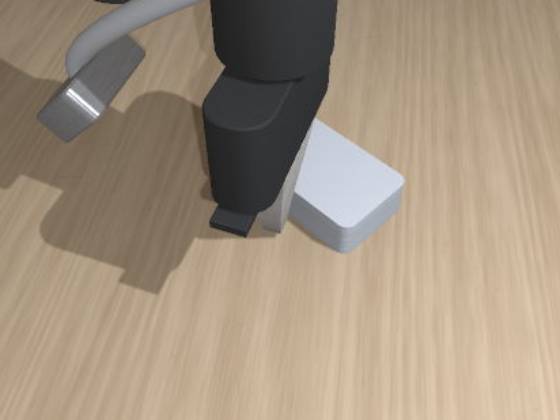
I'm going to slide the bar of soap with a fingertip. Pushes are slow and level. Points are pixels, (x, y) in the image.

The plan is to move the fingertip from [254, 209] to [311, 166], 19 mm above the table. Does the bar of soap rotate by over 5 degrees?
Yes
